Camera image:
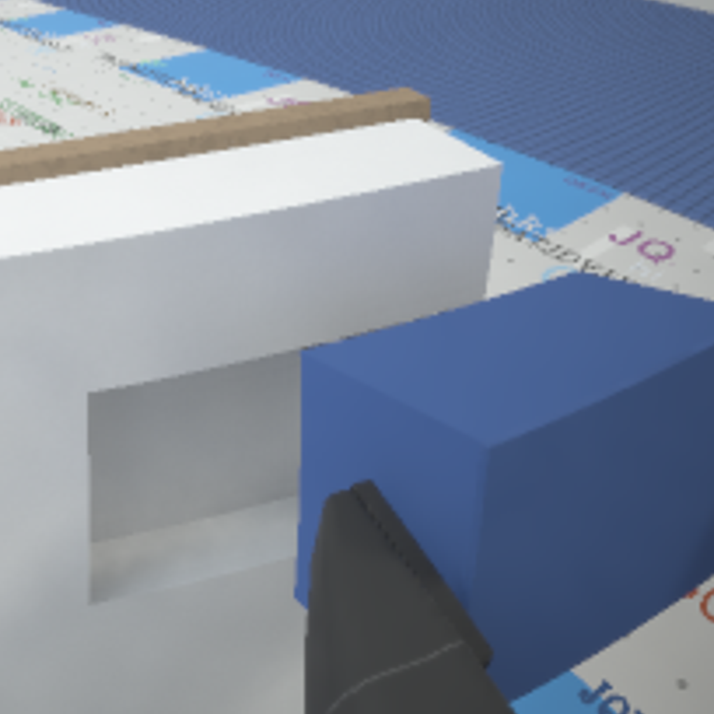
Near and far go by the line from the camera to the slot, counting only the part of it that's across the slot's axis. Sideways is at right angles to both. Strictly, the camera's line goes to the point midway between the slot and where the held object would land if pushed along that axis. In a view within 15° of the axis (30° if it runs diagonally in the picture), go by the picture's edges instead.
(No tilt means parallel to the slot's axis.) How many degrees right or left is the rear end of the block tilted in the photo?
12.2° right.

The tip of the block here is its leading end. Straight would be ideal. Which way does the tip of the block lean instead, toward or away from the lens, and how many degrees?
Away from the lens, 10.1°

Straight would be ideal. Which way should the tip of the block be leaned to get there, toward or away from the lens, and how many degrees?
Toward the lens, 10.1°

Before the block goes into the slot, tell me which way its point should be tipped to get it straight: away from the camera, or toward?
Toward

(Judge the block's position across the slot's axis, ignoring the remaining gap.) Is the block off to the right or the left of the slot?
It's off to the right.

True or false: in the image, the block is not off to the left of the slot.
True

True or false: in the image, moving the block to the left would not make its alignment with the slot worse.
True
